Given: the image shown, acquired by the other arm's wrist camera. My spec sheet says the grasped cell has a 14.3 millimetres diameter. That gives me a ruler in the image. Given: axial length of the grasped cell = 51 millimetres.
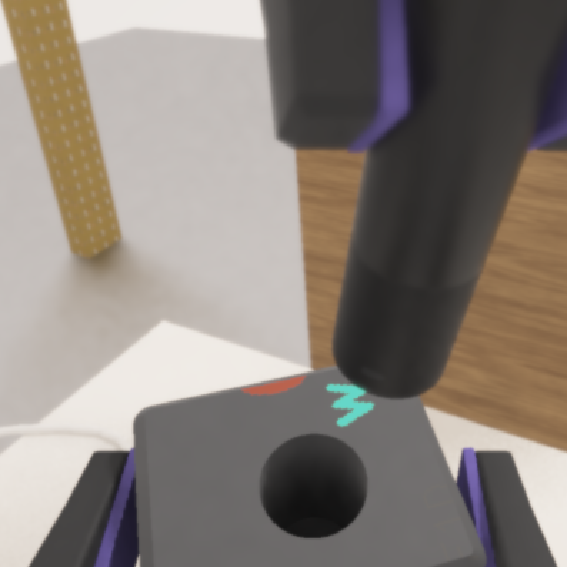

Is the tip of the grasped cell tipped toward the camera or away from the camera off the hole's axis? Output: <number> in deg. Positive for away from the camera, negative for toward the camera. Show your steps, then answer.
If it were straight, the grasped cell would be seen about 37° from end-on
It's seen about 40° from end-on
Its tail end leans 40 - 37 = 3° away from the camera, so its tip points toward the camera
=> -3
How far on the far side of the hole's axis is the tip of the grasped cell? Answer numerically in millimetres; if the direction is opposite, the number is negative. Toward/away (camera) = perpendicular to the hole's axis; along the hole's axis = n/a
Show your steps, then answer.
Tip at [388, 351], hole at [313, 483]
Gap along the axis ≈ 30.3 mm
Pushed straight in, it lands at [373, 469]
Its miss has a component of 18.0 px away from the camera
Scale that way ≈ 6.15 px/mm
Offset = 18.0 / 6.15 = 2.9 mm
=> 2.9
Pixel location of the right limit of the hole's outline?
[368, 487]
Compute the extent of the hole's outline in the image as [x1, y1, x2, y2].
[259, 434, 367, 538]
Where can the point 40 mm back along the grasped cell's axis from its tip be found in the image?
[471, 50]
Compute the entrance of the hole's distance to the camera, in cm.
10.5 cm
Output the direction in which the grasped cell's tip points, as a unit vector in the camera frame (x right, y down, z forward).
[-0.13, 0.74, 0.66]
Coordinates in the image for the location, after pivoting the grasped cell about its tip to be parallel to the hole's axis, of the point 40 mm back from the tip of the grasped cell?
[427, 52]
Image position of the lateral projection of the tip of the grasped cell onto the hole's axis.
[313, 366]
